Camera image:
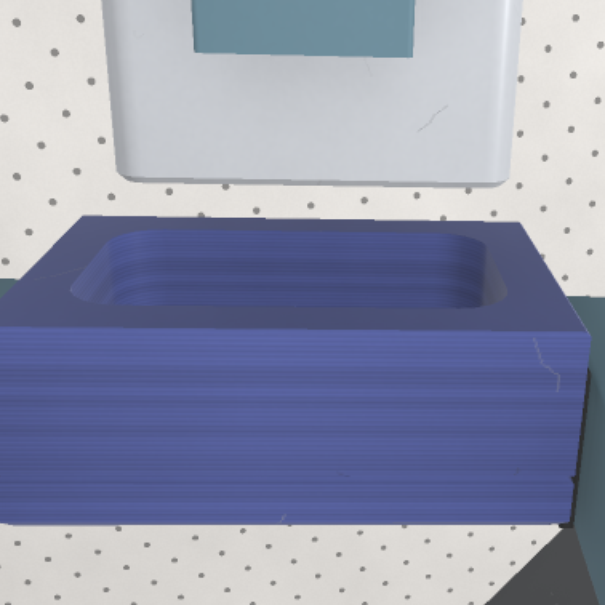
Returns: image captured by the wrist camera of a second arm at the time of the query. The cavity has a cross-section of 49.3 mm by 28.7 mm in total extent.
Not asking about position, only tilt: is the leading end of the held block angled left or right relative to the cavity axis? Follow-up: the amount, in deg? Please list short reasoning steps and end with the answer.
Leading end at [317, 164]
10 mm back along its center line: [317, 78]
If it were straight, that would be at [317, 78]
The difference has a component of 0.0 px left
At about 8.73 px/mm, that's 0.0 / 8.73 = 0.0 mm
Its back end leans asin(0.0 / 10) = 0° that way
=> 0 degrees

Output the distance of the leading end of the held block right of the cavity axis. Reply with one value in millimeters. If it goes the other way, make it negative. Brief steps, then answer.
Leading end at [317, 164], cavity at [295, 264]
Gap along the axis ≈ 11.8 mm
Pushed straight in, it lands at [317, 259]
Its miss has a component of 22.0 px right
Scale that way ≈ 8.17 px/mm
Offset = 22.0 / 8.17 = 2.7 mm
=> 2.7

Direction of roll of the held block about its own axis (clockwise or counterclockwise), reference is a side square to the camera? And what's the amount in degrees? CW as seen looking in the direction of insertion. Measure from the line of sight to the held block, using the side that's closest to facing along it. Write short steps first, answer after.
Across its leading end, its midline runs from [140, 161] to [491, 167]
Square to the camera, that would run from [138, 162] to [490, 166]
So it's rolled about 2° clockwise
=> Clockwise, 2 degrees

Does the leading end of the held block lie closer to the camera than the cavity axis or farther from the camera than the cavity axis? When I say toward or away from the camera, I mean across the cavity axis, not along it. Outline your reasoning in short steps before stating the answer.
Leading end at [317, 164], cavity at [295, 264]
Gap along the axis ≈ 11.8 mm
Pushed straight in, it lands at [317, 259]
Its miss has a component of 5.1 px farther from the camera
Scale that way ≈ 2.56 px/mm
Offset = 5.1 / 2.56 = 2.0 mm
=> Farther

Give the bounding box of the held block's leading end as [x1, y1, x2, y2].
[119, 143, 505, 188]

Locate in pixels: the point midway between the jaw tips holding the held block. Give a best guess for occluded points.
[312, 34]

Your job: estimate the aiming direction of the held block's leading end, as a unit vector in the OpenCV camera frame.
[-0.03, 0.92, 0.38]

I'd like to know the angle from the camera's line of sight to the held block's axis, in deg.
78 degrees

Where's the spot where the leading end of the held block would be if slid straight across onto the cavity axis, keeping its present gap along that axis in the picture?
[294, 168]
